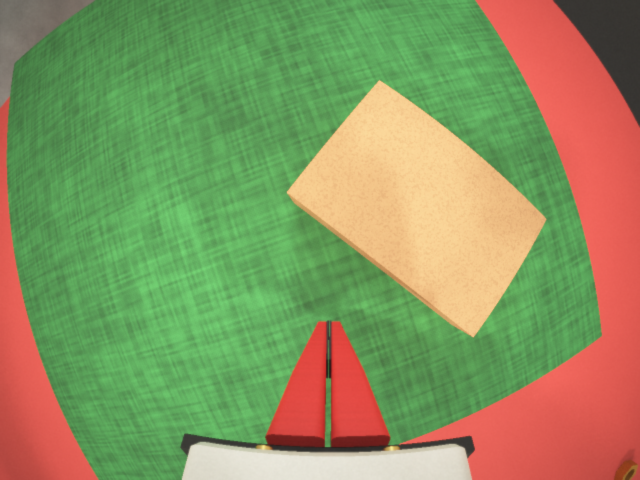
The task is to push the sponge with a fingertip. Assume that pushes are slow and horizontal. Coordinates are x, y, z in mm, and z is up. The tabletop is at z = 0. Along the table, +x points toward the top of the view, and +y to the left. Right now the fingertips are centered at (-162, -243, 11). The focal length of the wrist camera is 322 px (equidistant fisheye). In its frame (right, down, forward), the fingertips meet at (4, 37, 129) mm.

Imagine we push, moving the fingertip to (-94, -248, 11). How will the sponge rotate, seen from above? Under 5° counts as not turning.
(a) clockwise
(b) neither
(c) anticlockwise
a
